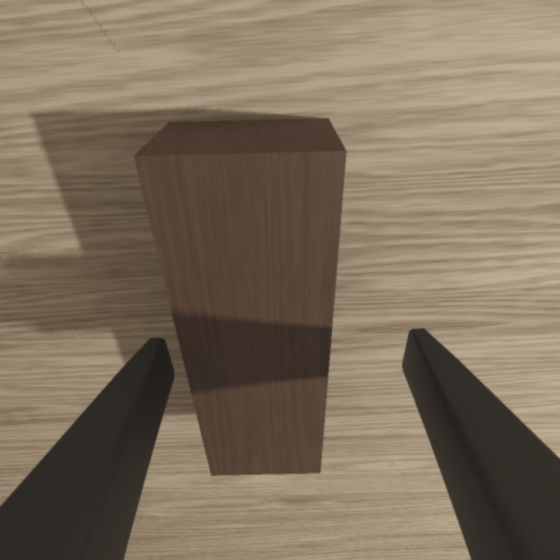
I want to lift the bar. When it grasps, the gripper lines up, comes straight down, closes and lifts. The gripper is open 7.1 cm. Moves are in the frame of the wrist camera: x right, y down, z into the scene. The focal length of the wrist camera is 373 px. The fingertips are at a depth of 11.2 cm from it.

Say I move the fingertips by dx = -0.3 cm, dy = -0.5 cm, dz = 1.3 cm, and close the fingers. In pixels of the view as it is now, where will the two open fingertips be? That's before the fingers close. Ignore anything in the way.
(172, 332) and (383, 324)

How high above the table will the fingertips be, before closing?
1.6 cm

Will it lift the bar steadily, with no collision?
Yes

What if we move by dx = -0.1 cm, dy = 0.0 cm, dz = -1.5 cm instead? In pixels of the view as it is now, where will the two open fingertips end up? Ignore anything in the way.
(148, 367) and (419, 358)

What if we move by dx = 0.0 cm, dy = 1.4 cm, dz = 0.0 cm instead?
(170, 402) and (405, 394)

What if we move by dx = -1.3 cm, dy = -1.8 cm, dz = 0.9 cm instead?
(137, 295) and (355, 286)

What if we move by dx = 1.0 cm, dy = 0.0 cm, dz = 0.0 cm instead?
(202, 355) and (438, 347)

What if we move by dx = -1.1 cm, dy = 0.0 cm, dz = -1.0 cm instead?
(118, 363) and (376, 354)

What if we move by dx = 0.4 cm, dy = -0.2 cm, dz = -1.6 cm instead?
(167, 360) and (442, 350)
